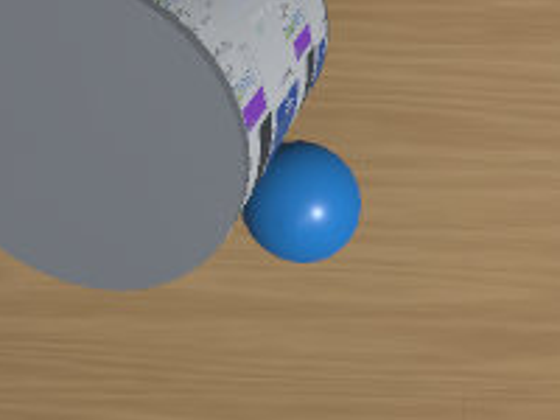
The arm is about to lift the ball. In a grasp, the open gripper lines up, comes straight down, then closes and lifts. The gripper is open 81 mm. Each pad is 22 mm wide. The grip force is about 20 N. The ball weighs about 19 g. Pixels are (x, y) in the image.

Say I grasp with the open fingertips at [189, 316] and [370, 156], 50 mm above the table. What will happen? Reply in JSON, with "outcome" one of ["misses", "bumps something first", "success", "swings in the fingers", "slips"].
{"outcome": "misses"}
